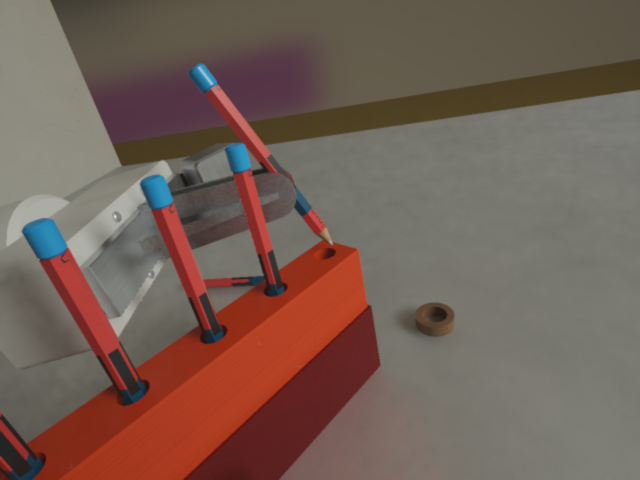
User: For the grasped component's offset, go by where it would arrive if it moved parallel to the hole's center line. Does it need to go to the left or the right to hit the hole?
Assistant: left

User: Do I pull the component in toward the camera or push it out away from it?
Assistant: Pull it in toward the camera, 3 mm.

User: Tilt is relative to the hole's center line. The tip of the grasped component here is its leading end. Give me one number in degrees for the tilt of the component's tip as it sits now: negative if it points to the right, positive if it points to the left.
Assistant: -24°

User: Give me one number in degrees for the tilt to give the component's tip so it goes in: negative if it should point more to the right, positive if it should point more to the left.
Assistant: +24°
